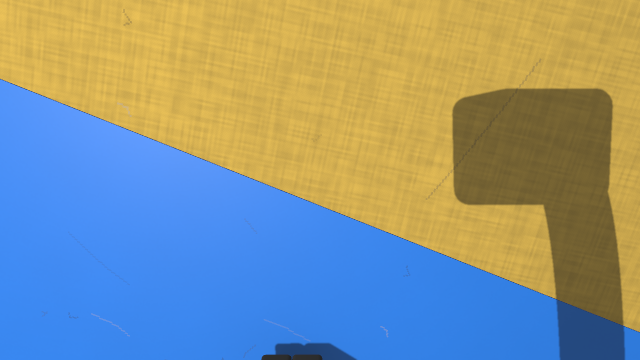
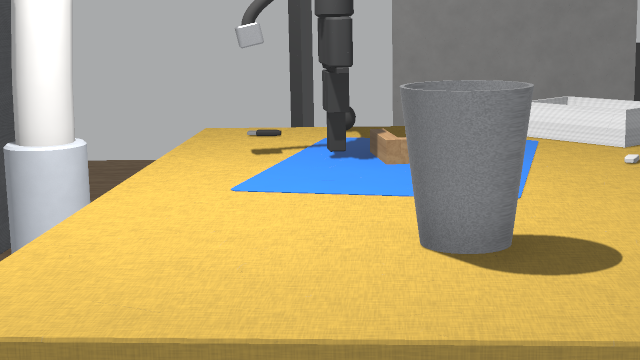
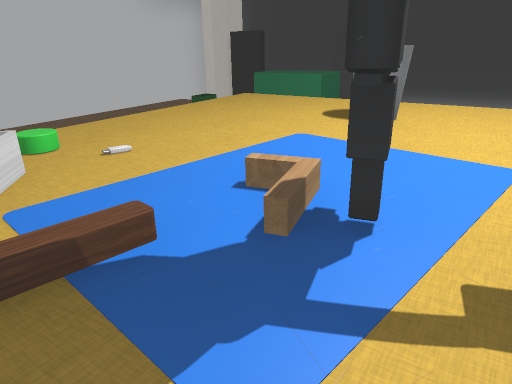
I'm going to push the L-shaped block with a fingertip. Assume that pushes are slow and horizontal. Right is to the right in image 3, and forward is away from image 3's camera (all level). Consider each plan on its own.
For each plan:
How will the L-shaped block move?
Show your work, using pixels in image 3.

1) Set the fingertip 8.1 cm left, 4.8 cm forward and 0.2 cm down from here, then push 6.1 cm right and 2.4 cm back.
Center of mass: (287, 184)
Path: (243, 193) to (326, 203)
Looking along the push, its line passes 1.3 cm right of the center of mass.
Pushing on the right turns it counterclockwise.
Answer: It slides, and turns counterclockwise by about 20° (seen from above).

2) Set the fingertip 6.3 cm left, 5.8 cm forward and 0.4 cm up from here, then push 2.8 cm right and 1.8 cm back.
Center of mass: (287, 184)
Path: (266, 182) to (304, 189)
The line of the push goes through the center of mass.
That leaves almost no lever to turn it.
Answer: It slides along with almost no turn.
